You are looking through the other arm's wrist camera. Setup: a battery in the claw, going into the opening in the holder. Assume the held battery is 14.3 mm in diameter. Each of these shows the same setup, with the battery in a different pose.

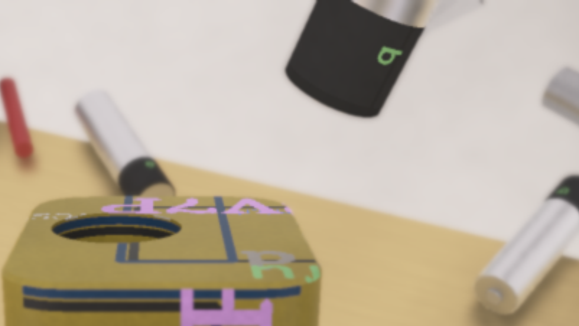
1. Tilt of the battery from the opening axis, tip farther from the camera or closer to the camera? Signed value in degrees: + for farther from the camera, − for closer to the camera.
13
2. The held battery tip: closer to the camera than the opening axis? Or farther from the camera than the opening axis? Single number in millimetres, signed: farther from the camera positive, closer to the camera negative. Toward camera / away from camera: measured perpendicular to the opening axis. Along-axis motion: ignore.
18.2
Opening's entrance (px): (116, 227)
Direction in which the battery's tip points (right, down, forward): [-0.36, 0.75, 0.56]

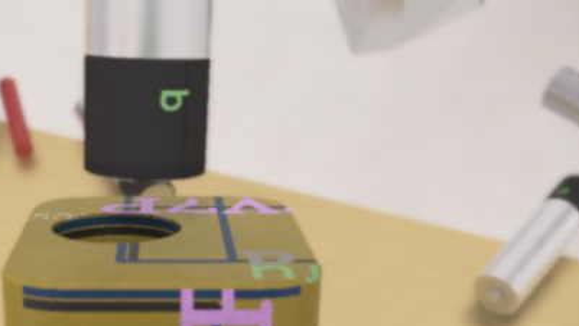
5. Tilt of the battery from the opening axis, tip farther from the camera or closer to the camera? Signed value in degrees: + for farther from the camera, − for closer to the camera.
-2
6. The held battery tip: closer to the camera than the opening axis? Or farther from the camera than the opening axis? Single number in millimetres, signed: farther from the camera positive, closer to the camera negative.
-7.2
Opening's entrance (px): (116, 227)
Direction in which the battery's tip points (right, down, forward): [-0.03, 0.94, 0.35]

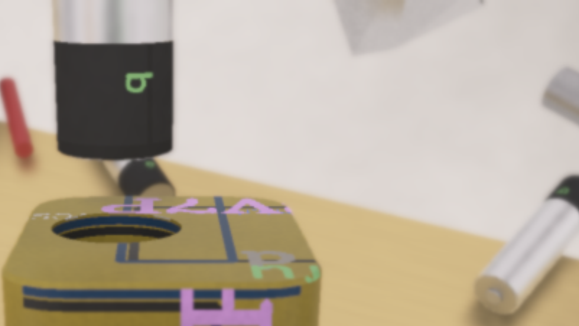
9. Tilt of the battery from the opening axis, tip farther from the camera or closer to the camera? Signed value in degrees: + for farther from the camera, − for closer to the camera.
0
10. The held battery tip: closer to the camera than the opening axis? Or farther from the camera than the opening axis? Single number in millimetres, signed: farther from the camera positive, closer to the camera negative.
0.0
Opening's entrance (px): (116, 227)
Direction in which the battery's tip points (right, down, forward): [0.00, 0.93, 0.38]

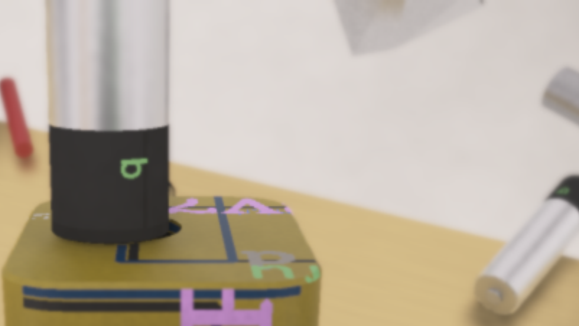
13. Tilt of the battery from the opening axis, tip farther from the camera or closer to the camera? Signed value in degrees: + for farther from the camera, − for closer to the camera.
-1
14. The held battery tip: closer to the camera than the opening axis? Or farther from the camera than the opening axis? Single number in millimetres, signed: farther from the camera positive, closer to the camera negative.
-4.5
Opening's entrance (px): (116, 227)
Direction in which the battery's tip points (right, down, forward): [-0.01, 0.93, 0.37]
